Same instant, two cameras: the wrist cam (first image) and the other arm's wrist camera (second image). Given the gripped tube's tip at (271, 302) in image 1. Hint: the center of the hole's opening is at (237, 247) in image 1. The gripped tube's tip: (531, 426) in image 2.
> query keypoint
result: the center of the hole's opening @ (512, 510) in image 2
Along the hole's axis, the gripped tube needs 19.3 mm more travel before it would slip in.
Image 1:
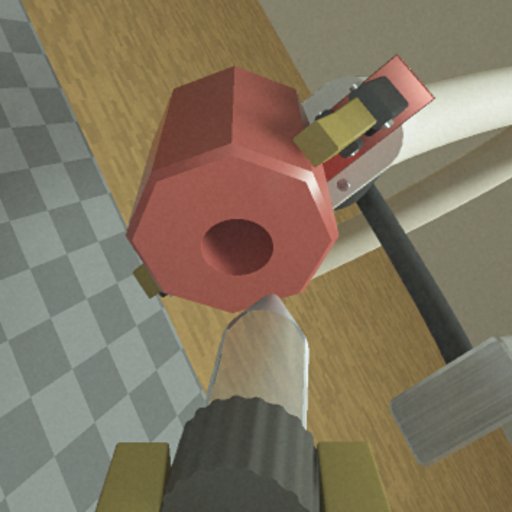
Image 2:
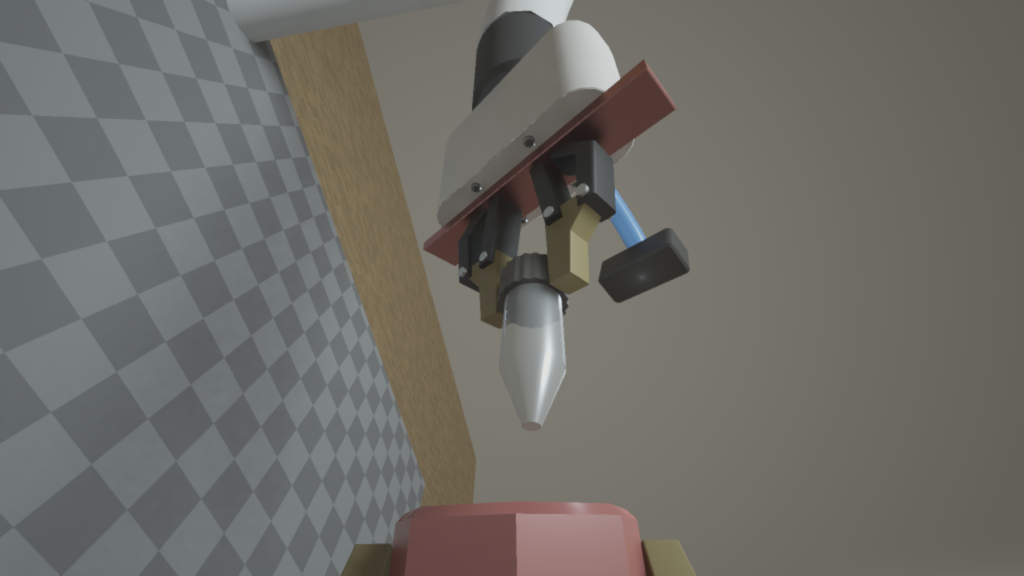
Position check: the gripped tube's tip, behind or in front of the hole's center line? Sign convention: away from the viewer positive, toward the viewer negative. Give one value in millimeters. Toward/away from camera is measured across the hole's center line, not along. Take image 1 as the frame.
+1.8
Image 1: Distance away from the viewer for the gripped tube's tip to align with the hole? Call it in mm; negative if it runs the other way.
-1.8
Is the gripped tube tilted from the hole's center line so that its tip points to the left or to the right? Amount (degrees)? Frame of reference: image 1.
right, 7°
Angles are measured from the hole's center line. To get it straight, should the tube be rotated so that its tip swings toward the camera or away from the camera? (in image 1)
Toward the camera
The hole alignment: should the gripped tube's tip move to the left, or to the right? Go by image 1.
left
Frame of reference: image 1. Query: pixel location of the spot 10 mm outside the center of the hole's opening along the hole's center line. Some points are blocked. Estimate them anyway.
(236, 272)
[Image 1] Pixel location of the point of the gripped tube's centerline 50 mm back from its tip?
(246, 466)
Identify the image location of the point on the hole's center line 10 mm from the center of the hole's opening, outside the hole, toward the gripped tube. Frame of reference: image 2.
(512, 468)
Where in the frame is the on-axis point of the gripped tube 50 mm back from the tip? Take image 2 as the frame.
(533, 300)
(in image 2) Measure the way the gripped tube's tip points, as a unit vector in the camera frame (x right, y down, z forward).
[-0.05, 0.67, -0.74]
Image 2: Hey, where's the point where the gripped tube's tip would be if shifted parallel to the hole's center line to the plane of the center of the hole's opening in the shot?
(534, 507)
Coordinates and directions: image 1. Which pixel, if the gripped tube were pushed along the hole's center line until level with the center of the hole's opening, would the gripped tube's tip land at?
(268, 251)
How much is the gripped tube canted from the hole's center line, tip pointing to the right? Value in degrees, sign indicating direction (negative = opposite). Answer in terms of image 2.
-3
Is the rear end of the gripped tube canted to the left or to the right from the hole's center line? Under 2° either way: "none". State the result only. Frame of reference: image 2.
right
